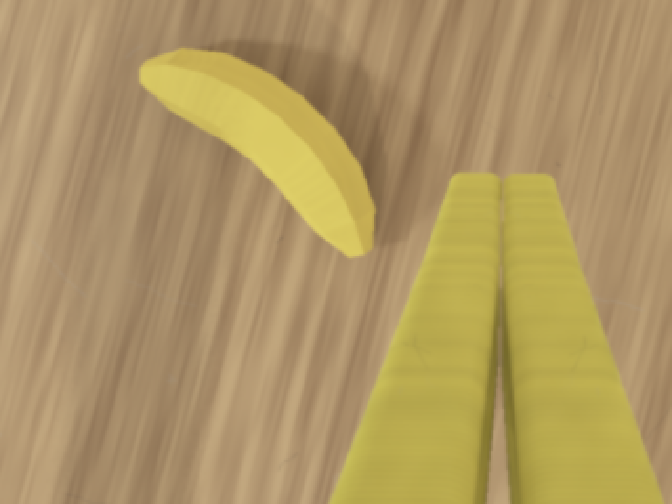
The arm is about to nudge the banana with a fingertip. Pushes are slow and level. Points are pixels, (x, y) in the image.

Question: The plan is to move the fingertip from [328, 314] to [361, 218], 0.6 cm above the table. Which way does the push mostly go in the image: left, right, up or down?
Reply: up

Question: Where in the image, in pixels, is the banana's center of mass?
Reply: [270, 136]

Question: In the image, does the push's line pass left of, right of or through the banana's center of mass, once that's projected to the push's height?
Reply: Right of it

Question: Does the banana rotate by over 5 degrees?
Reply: Yes.
